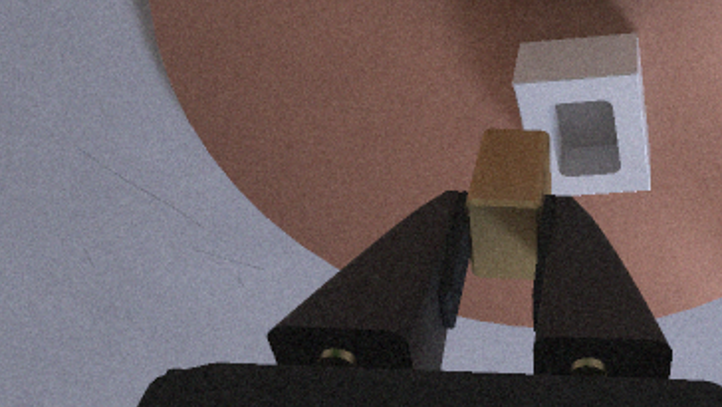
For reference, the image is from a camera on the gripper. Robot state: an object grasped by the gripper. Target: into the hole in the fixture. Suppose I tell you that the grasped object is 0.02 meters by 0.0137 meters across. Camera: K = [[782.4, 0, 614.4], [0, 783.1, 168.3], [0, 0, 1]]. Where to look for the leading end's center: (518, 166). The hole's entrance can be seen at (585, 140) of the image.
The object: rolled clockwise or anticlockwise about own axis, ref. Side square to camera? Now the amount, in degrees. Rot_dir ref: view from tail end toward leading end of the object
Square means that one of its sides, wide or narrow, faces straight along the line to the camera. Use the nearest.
anticlockwise, 10 degrees
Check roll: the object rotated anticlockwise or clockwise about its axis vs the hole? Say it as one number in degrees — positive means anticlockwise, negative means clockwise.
-9
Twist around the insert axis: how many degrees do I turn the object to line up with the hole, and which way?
9°, counterclockwise
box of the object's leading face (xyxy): [487, 129, 547, 200]
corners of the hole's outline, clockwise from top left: (545, 104), (611, 99), (621, 173), (560, 177)
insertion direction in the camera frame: [0.02, -0.64, 0.77]
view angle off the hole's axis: 38 degrees
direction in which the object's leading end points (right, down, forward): [0.01, -0.61, 0.79]
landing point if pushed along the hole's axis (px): (524, 132)
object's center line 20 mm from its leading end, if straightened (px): (507, 233)
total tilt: 2 degrees
